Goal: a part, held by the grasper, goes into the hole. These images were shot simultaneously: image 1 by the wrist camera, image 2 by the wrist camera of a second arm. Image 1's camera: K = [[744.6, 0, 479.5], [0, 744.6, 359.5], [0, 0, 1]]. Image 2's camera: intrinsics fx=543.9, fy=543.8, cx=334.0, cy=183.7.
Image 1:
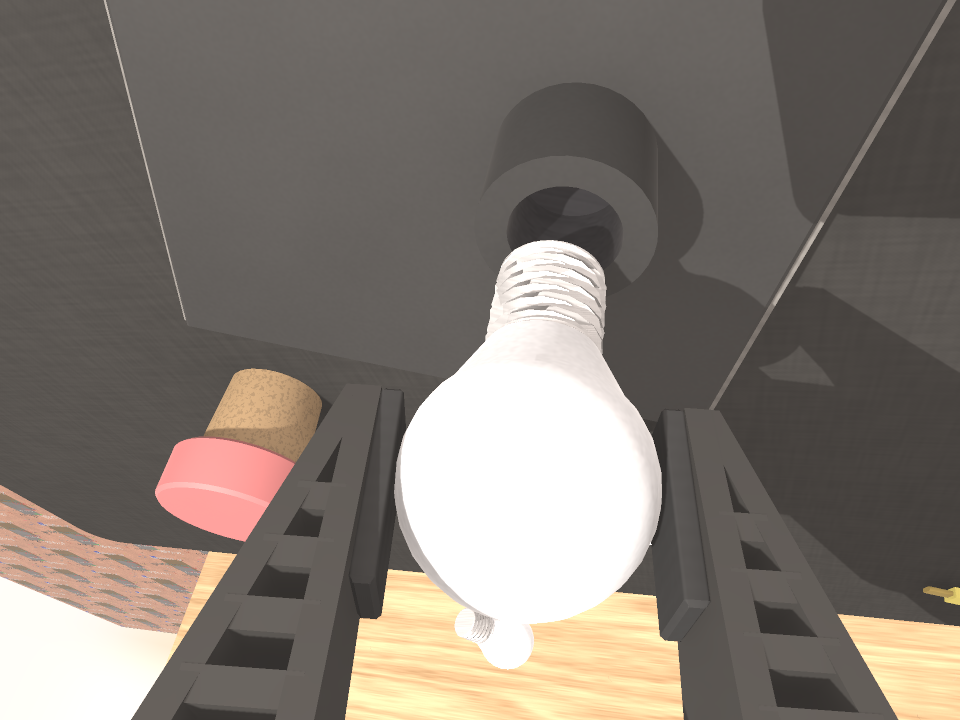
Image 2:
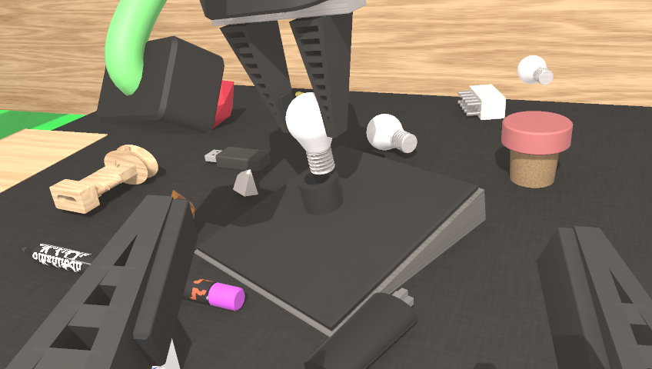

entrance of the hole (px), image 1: (564, 235)
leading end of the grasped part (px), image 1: (551, 279)
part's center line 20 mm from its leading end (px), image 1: (536, 403)
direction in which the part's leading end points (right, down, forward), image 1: [0.15, -0.75, 0.64]
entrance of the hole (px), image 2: (317, 177)
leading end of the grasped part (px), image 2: (322, 168)
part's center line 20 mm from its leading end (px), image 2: (315, 136)
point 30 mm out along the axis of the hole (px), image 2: (305, 128)
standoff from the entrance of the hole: 2.8 mm
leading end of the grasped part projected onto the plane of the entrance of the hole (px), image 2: (323, 172)
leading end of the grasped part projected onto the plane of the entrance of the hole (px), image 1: (553, 265)

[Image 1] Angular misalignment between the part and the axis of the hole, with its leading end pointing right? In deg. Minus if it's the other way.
-1

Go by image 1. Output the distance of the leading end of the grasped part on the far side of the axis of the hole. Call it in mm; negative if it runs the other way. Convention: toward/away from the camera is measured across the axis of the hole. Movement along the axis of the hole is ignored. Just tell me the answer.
4.9

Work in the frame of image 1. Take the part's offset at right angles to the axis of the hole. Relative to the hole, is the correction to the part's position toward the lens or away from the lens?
Toward the lens

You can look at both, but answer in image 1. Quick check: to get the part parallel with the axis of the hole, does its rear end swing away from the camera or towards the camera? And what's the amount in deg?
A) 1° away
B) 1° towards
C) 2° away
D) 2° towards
D

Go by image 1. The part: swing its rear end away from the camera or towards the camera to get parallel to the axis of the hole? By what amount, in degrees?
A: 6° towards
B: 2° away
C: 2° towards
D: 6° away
C

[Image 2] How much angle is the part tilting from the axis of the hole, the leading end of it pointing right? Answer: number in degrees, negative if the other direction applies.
-1
